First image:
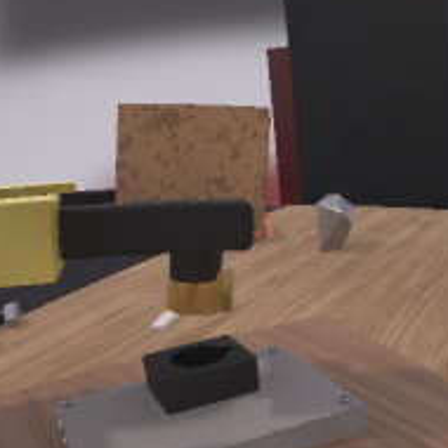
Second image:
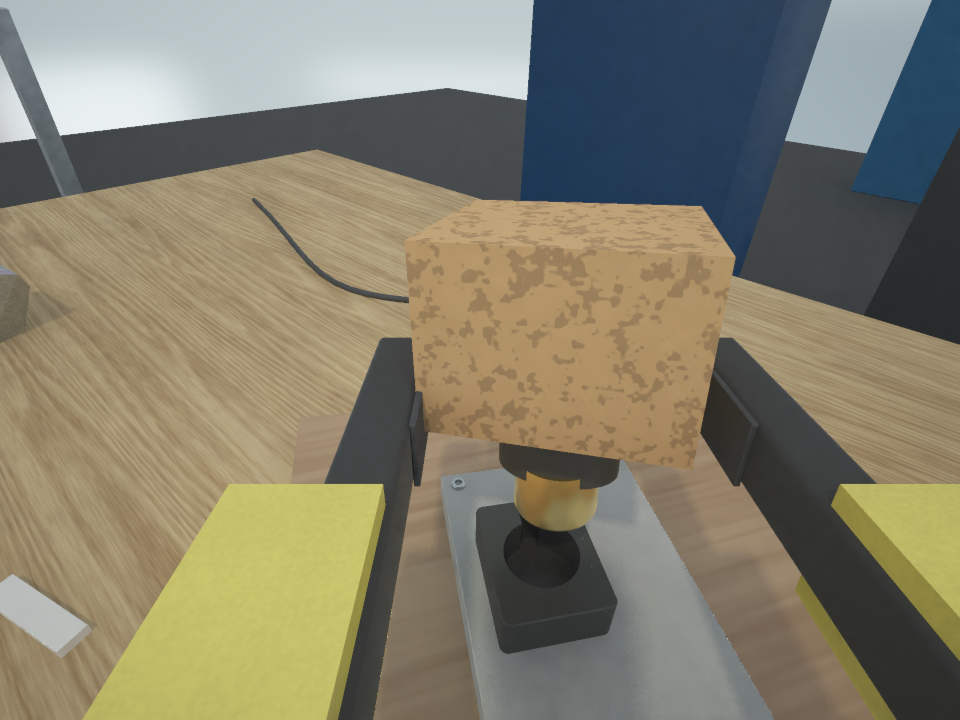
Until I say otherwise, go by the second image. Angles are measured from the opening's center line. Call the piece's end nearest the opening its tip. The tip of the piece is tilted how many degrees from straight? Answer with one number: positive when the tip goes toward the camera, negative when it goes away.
+9°
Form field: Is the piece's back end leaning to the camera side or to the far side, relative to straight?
The back end leans 9° to the far side.
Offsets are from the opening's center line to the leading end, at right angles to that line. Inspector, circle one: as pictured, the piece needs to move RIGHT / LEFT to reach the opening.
Left
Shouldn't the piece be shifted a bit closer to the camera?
Yes
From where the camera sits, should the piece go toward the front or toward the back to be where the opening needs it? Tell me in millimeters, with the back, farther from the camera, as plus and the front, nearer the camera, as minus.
-1.3 mm
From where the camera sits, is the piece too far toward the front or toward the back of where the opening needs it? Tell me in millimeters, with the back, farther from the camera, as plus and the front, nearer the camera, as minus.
+1.3 mm
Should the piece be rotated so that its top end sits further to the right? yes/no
yes
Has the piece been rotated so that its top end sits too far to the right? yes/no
no
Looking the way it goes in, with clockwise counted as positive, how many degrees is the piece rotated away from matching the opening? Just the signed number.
+27
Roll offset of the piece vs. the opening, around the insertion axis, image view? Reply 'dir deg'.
cw 27
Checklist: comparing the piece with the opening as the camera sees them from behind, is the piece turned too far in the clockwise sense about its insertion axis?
Yes
